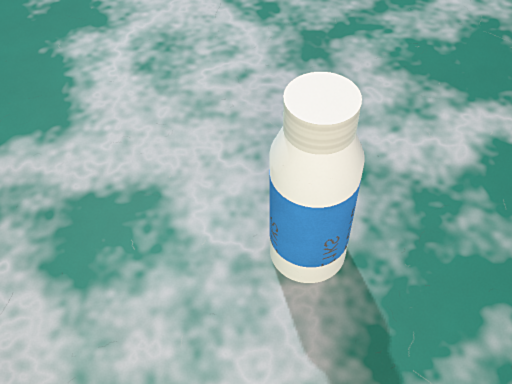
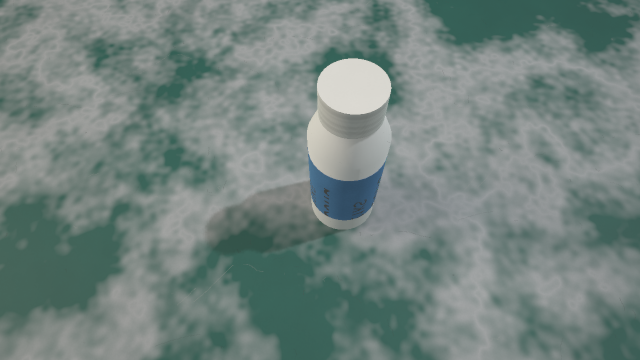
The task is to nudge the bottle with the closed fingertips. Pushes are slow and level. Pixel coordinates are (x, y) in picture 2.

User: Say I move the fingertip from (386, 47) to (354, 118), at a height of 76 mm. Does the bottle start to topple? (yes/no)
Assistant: yes
